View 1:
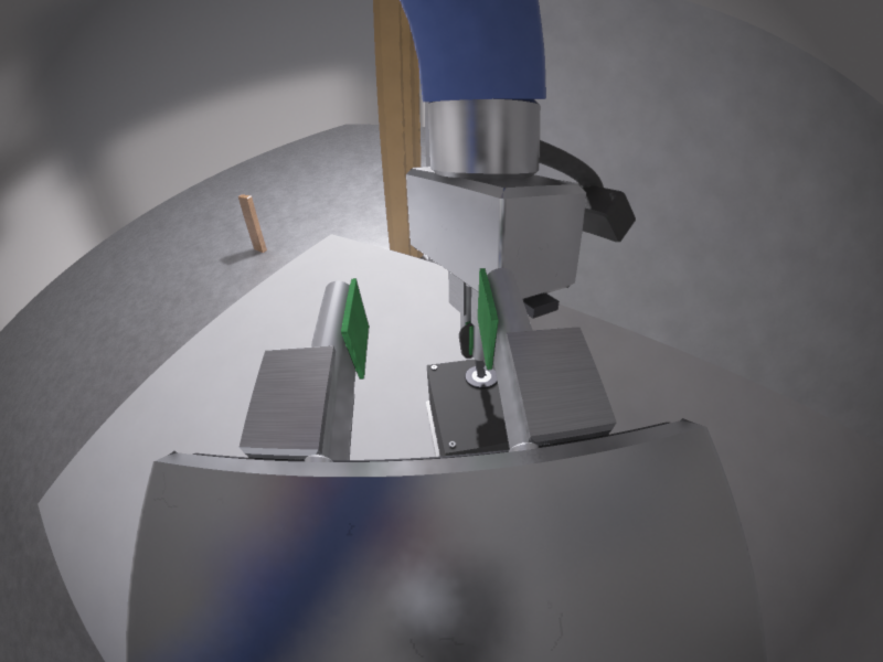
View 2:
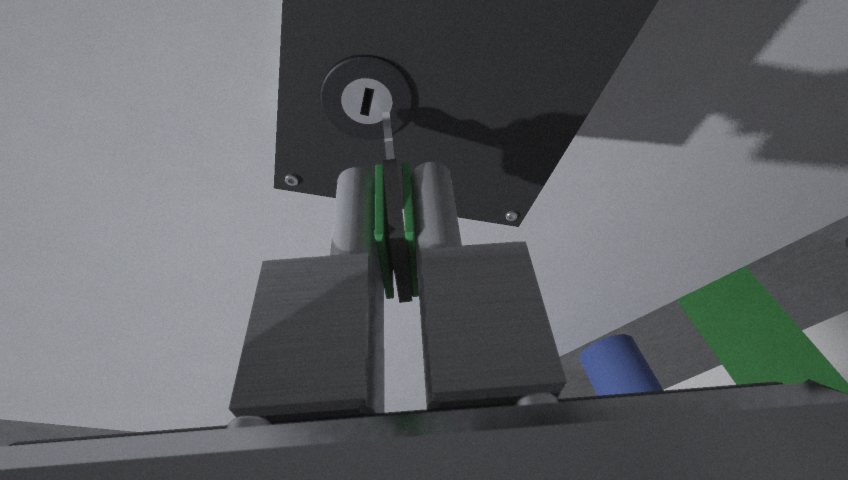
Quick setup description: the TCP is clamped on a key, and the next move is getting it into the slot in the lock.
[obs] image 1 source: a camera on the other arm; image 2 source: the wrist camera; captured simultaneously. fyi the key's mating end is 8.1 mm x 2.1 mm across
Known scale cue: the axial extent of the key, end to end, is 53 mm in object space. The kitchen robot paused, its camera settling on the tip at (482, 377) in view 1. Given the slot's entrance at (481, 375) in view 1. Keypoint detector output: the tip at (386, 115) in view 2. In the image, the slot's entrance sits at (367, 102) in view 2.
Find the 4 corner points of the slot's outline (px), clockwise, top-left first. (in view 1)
(475, 375), (486, 373), (487, 376), (476, 377)
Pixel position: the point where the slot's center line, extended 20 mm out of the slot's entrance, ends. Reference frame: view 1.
(482, 354)
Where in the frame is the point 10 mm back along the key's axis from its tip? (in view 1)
(481, 368)
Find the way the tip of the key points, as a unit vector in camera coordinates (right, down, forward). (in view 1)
[0.14, 0.76, 0.63]
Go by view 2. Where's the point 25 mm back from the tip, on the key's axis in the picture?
(393, 184)
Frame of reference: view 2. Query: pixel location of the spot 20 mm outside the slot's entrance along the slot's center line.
(365, 145)
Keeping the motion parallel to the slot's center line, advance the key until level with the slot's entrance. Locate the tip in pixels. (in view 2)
(386, 109)
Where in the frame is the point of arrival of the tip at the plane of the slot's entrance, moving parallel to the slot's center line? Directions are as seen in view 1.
(482, 380)
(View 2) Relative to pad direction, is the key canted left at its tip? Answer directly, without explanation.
Yes
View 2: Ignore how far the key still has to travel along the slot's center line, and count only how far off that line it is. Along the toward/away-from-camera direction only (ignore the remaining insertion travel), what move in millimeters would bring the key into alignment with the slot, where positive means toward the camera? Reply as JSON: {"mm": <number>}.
{"mm": 2}
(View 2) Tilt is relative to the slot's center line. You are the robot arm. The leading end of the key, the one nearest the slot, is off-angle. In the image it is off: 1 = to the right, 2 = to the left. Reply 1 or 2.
2
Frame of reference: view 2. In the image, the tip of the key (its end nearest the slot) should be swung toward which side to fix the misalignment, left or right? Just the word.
right
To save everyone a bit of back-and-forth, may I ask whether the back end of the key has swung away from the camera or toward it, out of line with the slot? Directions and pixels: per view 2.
Away
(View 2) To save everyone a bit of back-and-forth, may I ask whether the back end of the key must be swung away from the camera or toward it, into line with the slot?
Toward
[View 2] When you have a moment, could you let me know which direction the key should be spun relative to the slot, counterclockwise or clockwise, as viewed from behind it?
Clockwise
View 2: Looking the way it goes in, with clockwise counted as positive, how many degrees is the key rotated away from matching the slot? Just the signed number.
-18
